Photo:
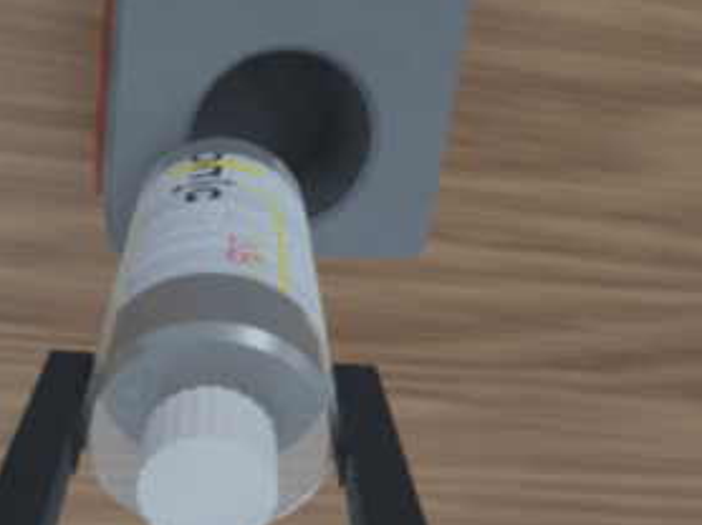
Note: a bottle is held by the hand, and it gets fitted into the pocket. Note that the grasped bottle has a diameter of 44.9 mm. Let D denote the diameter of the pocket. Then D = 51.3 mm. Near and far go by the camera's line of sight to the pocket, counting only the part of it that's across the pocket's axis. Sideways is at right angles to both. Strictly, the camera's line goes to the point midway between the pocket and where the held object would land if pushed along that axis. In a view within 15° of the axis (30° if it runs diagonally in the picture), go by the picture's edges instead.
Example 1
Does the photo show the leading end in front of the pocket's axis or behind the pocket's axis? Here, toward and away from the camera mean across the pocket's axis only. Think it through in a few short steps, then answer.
Leading end at x=220, y=212, pocket at x=283, y=144
Gap along the axis ≈ 3.9 mm
Pushed straight in, it lands at x=218, y=207
Its miss has a component of 23.0 px away from the viewer
Scale that way ≈ 3.35 px/mm
Offset = 23.0 / 3.35 = 6.9 mm
Answer: behind

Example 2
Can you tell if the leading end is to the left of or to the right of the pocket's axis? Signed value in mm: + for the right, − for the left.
-24.0

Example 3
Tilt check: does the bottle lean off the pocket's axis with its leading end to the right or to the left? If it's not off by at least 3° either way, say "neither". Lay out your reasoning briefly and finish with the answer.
Leading end at x=220, y=212
50 mm back along its center line: x=215, y=314
If it were straight, that would be at x=258, y=303
The difference has a component of 42.3 px to the left
At about 4.66 px/mm, that's 42.3 / 4.66 = 9.1 mm
Its rear end leans asin(9.1 / 50) = 10° that way, so its leading end points to the right
Answer: right

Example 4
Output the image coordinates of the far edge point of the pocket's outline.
x=323, y=217

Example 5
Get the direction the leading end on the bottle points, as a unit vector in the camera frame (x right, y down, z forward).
[0.01, -0.35, 0.94]

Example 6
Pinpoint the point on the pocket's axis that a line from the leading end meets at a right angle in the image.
x=287, y=148
